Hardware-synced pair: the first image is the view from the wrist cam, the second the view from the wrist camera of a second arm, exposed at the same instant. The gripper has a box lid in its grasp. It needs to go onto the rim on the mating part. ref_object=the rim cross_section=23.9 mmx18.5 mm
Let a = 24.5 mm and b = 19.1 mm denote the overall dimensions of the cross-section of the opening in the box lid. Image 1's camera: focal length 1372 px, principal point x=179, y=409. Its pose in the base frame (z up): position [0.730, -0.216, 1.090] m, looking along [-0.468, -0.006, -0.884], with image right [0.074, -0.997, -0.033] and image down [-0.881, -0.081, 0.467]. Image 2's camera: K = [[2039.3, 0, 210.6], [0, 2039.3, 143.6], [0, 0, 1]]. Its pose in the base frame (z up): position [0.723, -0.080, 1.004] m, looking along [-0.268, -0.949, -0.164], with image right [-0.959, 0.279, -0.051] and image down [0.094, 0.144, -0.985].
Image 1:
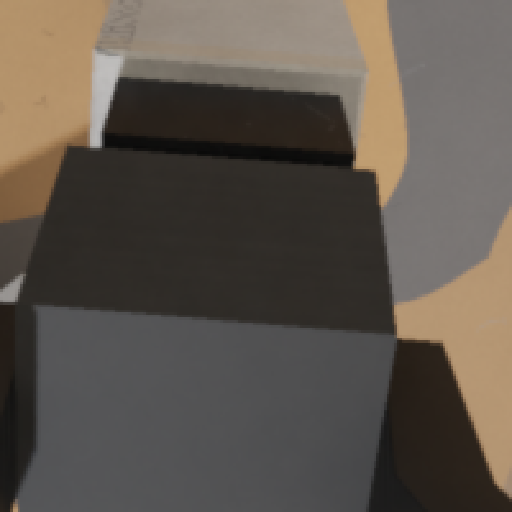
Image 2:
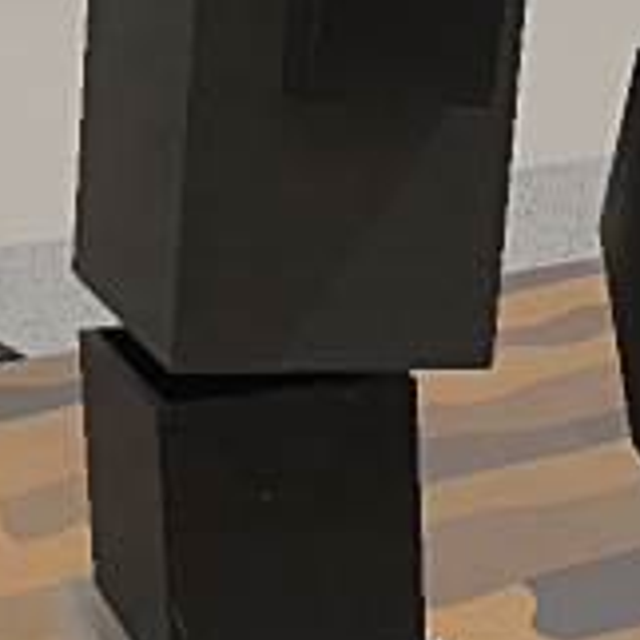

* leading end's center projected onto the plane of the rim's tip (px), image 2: x=269, y=349
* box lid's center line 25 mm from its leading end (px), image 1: x=198, y=413
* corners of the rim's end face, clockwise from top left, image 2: x=77, y=329, x=304, y=301, x=416, y=377, x=156, y=412
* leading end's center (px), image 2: x=268, y=320
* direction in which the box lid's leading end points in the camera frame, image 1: [0.06, -0.56, 0.82]
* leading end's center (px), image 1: x=212, y=266
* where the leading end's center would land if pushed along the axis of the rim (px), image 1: x=212, y=258
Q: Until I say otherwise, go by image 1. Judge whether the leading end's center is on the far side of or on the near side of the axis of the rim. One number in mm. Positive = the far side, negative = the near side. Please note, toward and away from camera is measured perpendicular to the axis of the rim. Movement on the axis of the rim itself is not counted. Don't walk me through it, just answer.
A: 2.3
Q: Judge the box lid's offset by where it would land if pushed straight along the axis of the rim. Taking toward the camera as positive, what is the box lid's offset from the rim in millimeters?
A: -2.3 mm
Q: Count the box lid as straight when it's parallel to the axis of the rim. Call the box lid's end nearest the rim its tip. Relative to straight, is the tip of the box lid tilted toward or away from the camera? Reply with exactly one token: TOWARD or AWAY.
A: TOWARD
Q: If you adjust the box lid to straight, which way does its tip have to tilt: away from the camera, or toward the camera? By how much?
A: Away from the camera, 6 degrees
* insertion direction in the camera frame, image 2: [0.05, 0.99, 0.16]
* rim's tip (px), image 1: x=220, y=236
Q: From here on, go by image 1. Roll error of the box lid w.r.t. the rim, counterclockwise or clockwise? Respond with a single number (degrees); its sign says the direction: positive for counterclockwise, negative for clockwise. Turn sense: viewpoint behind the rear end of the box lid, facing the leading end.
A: 1
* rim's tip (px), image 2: x=237, y=351
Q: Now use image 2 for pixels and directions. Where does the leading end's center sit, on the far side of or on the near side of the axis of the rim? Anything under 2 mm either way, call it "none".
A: none
